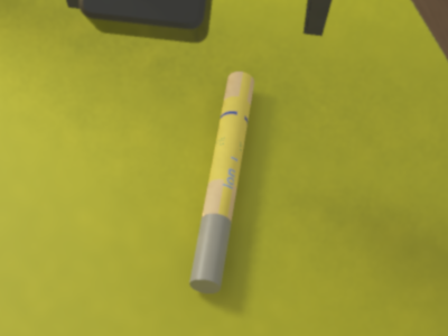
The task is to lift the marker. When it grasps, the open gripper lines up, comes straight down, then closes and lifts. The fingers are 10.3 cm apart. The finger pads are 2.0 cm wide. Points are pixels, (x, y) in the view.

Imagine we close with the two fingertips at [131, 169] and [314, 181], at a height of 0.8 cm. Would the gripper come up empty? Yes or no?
No
